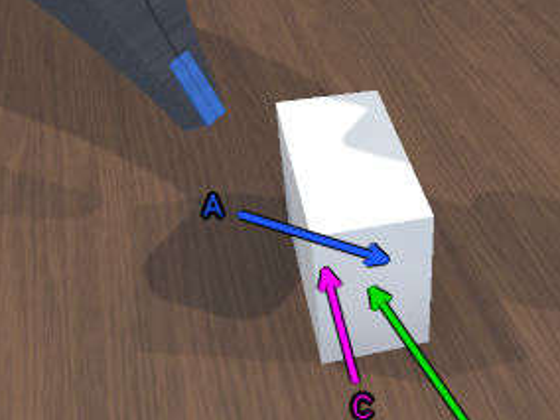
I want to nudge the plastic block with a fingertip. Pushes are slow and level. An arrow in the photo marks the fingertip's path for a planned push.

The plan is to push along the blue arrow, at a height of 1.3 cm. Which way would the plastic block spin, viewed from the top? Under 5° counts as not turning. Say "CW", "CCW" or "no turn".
CW
